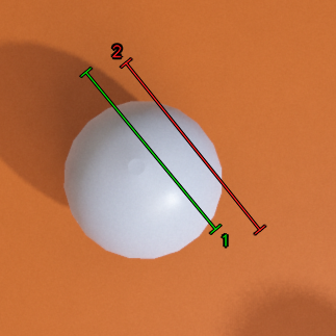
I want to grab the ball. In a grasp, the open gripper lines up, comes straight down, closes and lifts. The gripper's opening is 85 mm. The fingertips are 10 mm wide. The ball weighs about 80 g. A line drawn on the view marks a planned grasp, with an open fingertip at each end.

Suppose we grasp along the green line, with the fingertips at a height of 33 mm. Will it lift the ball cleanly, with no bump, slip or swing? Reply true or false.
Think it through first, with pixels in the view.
Open fingertips: [86, 72] and [215, 229]
Way in: clear.
The fingers overlap it by 30 mm from their tips.
Width at the pads: 61 mm
Once gripped, the pads press on it about 20° from head-on.
Weight: about 80 g
Center of mass: [143, 180], 10 mm horizontally from the middle of where it's gripped
The pads can hold that.
Answer: true
